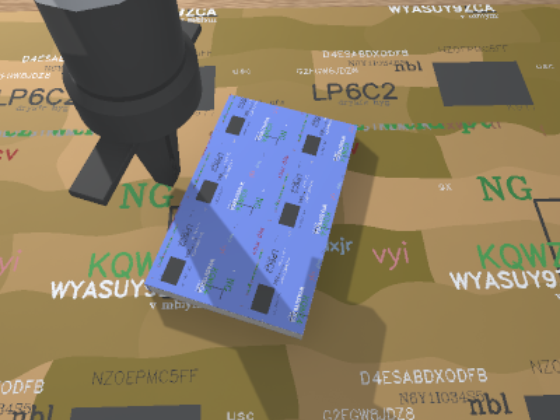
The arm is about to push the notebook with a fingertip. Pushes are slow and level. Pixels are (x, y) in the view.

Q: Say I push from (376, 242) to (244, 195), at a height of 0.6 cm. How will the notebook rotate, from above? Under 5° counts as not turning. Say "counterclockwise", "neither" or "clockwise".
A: neither
